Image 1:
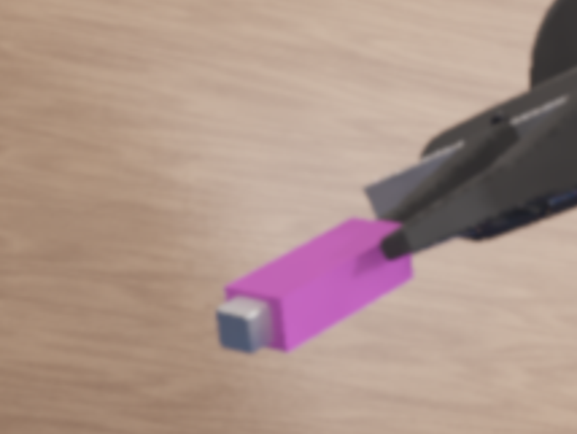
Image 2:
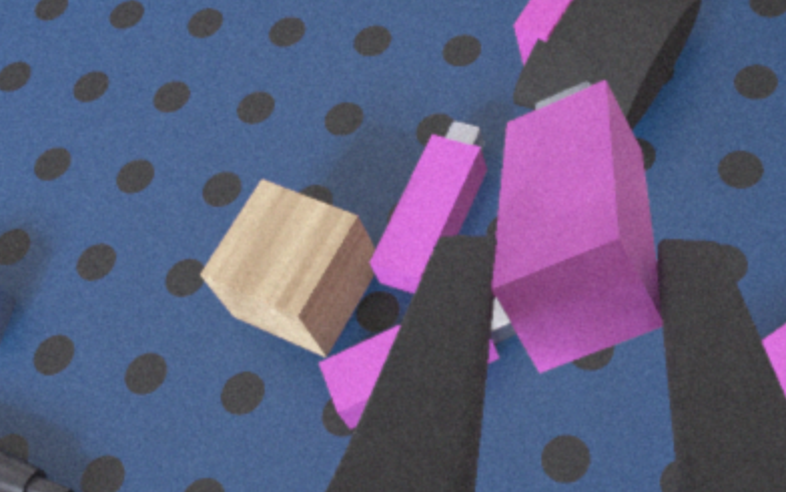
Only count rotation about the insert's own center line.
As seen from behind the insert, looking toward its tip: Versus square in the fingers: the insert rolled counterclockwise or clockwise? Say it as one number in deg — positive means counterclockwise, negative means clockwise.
26

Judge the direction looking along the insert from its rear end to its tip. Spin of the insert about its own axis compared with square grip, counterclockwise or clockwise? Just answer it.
Counterclockwise
